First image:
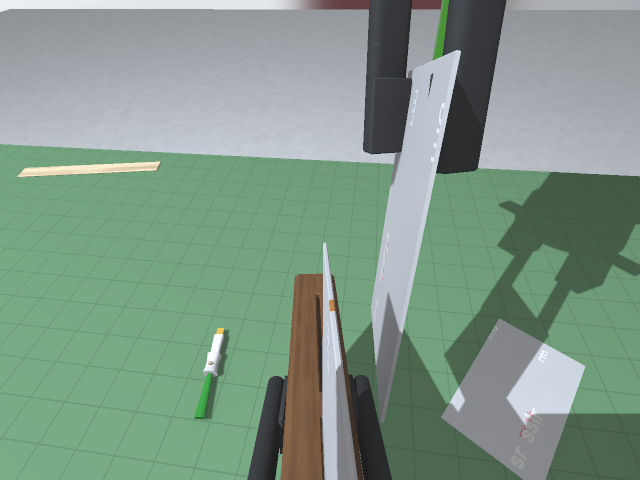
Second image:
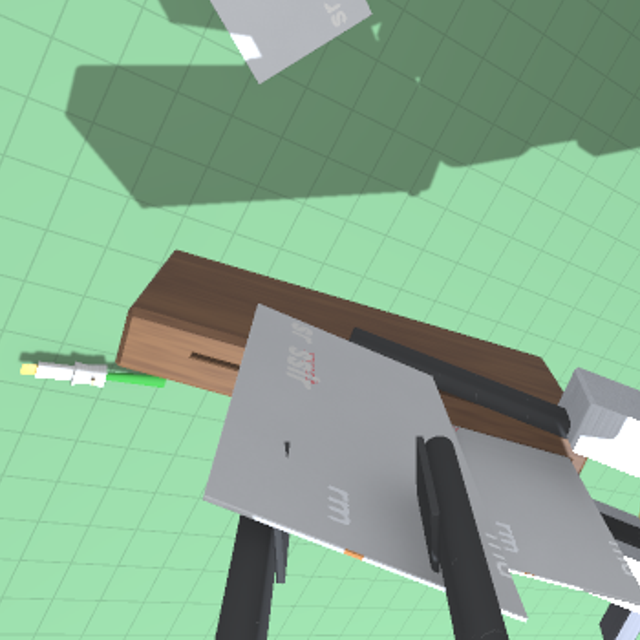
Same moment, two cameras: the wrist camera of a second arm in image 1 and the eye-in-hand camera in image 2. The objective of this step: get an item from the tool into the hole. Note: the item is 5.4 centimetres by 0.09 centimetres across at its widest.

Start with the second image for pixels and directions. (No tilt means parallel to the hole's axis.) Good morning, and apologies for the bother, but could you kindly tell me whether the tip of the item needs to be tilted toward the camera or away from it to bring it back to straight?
Toward
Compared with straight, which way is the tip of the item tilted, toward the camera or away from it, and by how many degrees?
Away from the camera, 4°
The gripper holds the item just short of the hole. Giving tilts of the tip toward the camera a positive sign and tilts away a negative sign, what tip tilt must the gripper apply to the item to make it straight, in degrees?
+4°
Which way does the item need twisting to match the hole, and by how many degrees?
Counterclockwise, 7°
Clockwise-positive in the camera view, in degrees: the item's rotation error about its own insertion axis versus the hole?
7°
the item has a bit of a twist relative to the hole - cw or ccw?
cw
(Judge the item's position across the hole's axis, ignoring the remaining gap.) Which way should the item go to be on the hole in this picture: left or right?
left
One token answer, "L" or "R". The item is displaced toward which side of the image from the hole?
R
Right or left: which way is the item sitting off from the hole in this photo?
right
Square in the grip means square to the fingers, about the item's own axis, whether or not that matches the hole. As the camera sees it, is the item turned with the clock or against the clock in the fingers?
with
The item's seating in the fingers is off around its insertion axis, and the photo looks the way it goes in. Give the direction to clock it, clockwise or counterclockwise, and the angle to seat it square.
counterclockwise, 27°
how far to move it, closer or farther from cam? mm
farther, 14.5 mm
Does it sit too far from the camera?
No.
